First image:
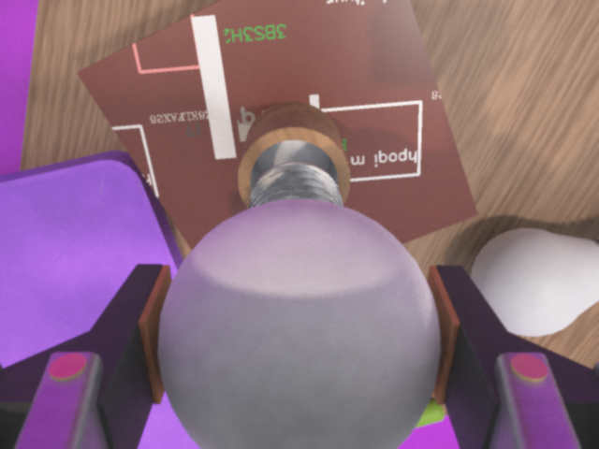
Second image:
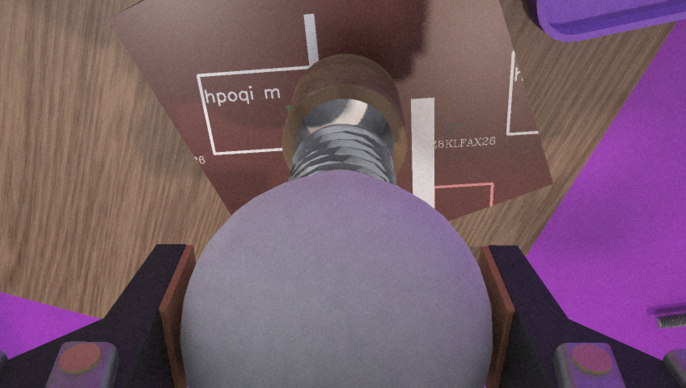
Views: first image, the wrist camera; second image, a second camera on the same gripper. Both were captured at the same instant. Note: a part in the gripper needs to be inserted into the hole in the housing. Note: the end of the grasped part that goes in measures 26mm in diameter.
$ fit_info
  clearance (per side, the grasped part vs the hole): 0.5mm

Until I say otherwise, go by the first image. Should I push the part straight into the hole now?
Yes. It's lined up and straight, so guide it straight in.
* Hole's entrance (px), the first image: (294,182)
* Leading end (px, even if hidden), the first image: (295,202)
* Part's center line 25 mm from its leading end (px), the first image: (297,247)
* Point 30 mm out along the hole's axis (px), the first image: (295,229)
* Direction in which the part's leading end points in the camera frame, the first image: [-0.03, -0.46, 0.89]
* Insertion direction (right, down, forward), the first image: [-0.03, -0.46, 0.89]
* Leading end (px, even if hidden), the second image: (342,169)
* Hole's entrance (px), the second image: (344,145)
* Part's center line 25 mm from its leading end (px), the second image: (340,222)
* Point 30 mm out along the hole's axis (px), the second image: (343,200)
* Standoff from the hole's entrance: 14.3 mm
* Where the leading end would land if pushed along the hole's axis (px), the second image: (343,145)
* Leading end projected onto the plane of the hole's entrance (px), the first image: (295,182)

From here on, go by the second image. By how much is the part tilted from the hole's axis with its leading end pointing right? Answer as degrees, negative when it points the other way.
0.1
